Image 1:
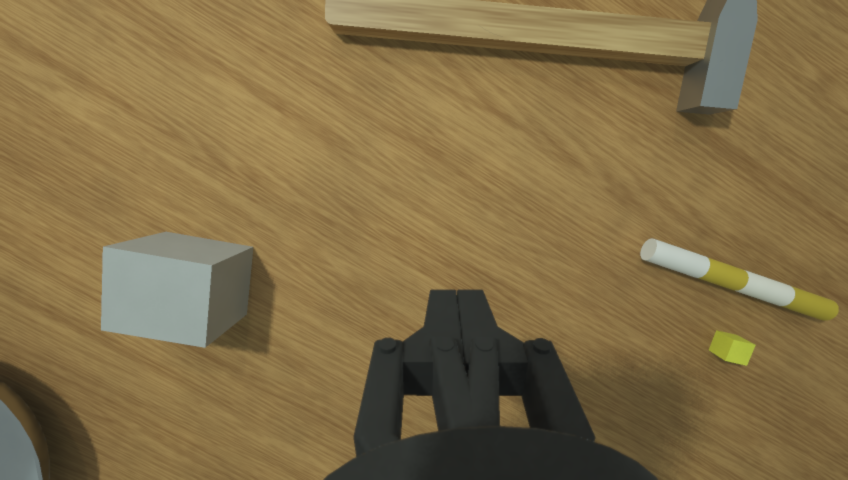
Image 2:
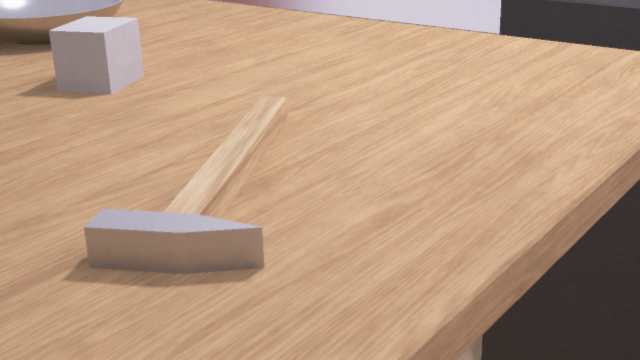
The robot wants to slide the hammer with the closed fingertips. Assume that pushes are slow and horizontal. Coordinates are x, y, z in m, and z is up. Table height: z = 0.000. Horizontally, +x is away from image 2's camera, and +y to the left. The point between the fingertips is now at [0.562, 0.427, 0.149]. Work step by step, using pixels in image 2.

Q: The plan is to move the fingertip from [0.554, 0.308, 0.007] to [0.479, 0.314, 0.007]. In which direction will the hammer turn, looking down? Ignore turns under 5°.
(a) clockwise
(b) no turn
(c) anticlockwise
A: Center of mass: [175, 227]
Path: [228, 139] to [206, 178]
The line of the push goes through the center of mass.
That leaves almost no lever to turn it.
Answer: b
